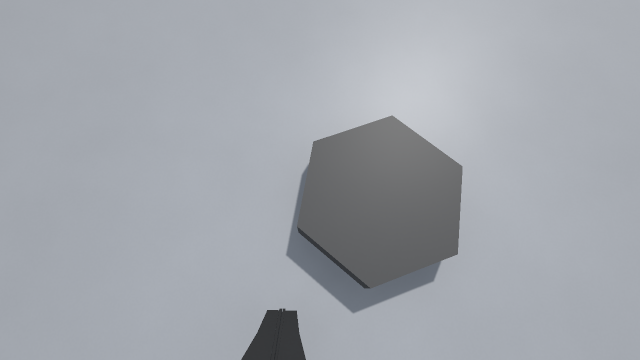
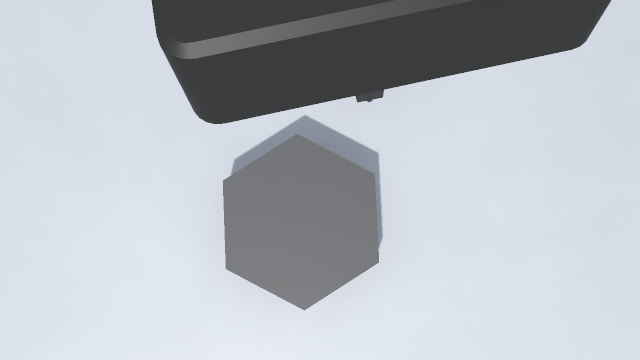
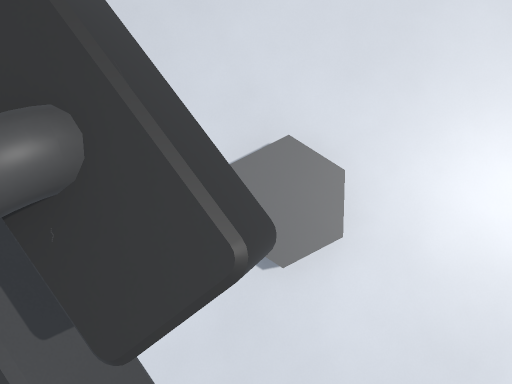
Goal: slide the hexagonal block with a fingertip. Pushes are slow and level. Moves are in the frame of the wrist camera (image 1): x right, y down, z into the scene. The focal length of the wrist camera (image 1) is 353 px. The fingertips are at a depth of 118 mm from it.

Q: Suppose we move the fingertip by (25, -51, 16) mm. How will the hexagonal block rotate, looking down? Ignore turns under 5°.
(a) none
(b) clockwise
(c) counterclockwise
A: b

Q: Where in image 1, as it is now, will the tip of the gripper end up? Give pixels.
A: (351, 175)

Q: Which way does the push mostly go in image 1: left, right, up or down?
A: up

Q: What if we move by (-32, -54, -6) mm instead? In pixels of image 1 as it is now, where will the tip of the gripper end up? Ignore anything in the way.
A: (178, 164)

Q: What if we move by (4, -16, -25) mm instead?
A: (287, 305)
